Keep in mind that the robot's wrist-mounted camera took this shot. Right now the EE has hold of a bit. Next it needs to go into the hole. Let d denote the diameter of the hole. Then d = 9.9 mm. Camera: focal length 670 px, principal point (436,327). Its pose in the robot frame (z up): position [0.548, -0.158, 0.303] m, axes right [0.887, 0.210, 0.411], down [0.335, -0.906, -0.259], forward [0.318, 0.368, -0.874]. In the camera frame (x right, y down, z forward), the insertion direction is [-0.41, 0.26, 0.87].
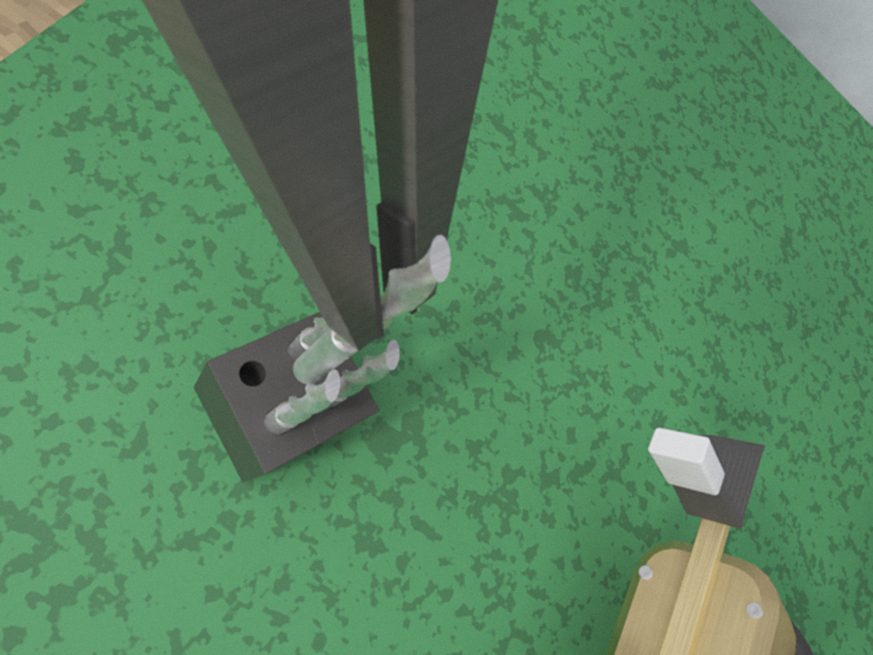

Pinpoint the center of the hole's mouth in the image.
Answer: (252,373)
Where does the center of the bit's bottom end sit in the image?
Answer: (307,369)
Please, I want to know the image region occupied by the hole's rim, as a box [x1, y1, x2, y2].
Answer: [238, 360, 265, 386]
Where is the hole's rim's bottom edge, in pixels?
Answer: (251,386)
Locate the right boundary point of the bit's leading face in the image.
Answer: (318,371)
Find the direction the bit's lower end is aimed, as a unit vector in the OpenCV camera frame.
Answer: [-0.41, 0.26, 0.87]
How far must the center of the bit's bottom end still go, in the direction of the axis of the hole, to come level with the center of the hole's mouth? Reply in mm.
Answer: Can't tell exactly from nearly end-on: probably 38 to 65 mm. A side view would settle it.
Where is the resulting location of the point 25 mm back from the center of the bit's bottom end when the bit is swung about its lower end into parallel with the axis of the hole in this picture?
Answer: (329,351)
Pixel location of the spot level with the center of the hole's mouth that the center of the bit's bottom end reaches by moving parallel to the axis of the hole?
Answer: (274,397)
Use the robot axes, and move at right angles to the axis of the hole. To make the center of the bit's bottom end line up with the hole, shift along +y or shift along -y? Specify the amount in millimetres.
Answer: 5.9 mm +y
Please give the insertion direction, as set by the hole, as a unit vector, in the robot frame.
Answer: [0.00, 0.00, -1.00]
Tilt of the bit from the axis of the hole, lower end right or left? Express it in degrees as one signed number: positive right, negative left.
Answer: 0
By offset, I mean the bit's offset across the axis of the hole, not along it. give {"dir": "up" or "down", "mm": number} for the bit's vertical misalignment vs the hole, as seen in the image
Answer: {"dir": "down", "mm": 8.2}
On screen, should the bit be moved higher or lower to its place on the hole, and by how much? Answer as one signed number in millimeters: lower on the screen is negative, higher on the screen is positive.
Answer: +8.2 mm
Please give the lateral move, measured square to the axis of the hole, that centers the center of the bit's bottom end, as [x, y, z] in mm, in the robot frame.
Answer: [-10.4, 5.9, 0.0]
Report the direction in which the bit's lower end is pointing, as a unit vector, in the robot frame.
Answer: [0.00, 0.00, -1.00]
